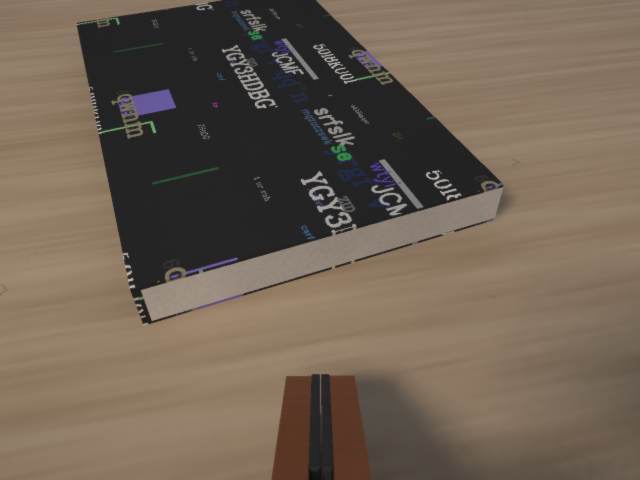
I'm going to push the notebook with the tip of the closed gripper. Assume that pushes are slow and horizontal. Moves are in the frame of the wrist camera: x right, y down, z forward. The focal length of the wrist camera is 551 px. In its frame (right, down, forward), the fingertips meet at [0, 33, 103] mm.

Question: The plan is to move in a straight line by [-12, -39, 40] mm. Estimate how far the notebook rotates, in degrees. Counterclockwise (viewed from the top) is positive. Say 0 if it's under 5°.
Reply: 0
